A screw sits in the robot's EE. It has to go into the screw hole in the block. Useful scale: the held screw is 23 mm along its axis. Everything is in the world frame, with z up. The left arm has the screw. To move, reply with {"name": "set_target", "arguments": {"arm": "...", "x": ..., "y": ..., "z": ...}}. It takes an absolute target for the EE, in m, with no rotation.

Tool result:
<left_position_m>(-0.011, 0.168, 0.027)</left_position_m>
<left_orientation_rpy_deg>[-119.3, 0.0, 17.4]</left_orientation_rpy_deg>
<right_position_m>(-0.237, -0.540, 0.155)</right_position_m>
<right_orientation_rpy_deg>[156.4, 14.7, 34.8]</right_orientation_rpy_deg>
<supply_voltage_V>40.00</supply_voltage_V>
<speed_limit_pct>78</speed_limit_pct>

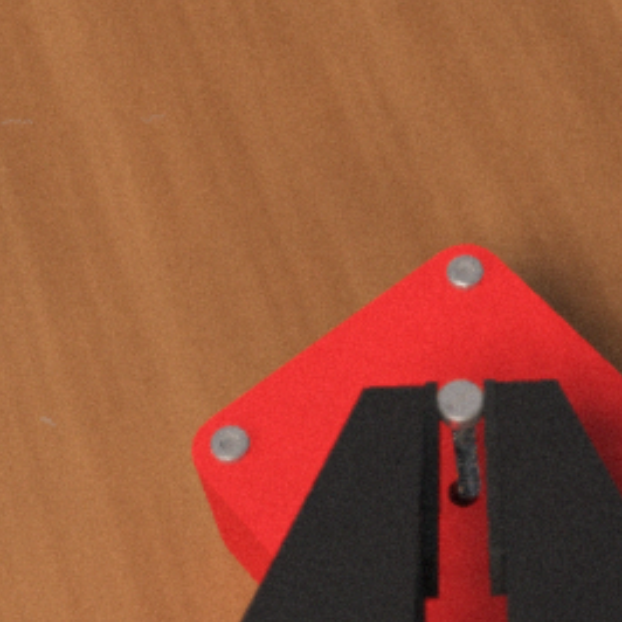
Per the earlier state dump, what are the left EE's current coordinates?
(-0.011, 0.168, 0.027)
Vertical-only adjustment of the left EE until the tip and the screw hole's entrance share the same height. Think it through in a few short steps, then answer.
Now at (-0.011, 0.168, 0.027)
Move by (0.000, 0.000, -0.007)
x: -0.011 + 0.000 = -0.011
y: 0.168 + 0.000 = 0.168
z: 0.027 - 0.007 = 0.020
Final answer: {"name": "set_target", "arguments": {"arm": "left", "x": -0.011, "y": 0.168, "z": 0.020}}
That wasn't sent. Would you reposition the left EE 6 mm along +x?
{"name": "set_target", "arguments": {"arm": "left", "x": -0.005, "y": 0.168, "z": 0.027}}
